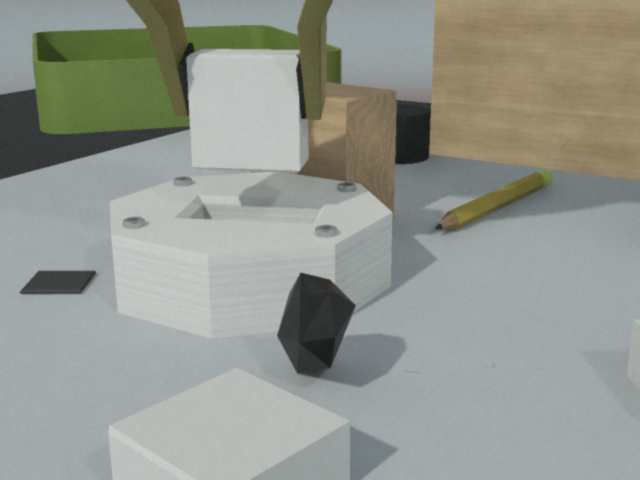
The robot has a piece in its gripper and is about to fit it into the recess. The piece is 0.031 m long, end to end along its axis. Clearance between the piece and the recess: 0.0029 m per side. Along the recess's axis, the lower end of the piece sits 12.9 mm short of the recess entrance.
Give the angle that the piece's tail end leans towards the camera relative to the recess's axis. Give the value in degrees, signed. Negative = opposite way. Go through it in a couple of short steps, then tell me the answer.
If it were straight, the piece would be seen about 76° from end-on
It's seen about 76° from end-on
Its tail end leans 76 - 76 = 0°
So: 0

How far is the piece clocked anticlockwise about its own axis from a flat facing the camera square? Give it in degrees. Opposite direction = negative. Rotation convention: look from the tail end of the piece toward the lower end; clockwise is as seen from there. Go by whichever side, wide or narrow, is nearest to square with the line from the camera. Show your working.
Across its lower end, its midline runs from [202, 164] to [301, 167]
Square to the camera, that would run from [200, 167] to [301, 164]
So it's rolled about 14° clockwise
So: -14

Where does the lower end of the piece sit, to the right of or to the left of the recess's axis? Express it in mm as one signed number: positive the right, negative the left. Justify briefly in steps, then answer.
Lower end at [251, 165], recess at [254, 208]
Gap along the axis ≈ 12.9 mm
Pushed straight in, it lands at [252, 209]
Its miss has a component of 1.2 px to the left
Scale that way ≈ 3.5 px/mm
Offset = 1.2 / 3.5 = 0.3 mm
So: -0.3
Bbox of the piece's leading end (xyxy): [196, 159, 304, 172]
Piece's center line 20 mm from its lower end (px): [249, 94]
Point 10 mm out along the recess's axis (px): [252, 174]
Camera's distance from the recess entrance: 24.6 cm
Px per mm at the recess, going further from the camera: 1.0
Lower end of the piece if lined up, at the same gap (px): [252, 164]
